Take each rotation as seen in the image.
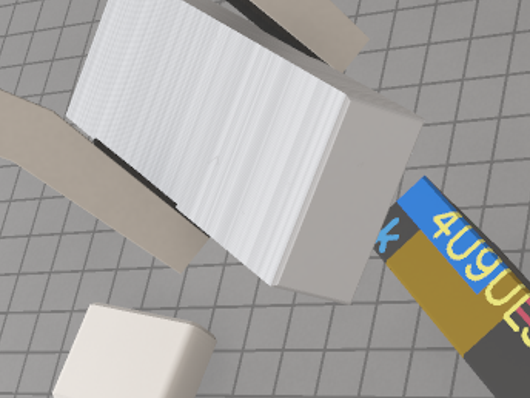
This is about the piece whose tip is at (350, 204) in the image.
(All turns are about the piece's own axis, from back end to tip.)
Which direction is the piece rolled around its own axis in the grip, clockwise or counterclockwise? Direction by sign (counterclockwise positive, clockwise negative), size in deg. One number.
+21

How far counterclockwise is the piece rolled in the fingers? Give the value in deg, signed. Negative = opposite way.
+21
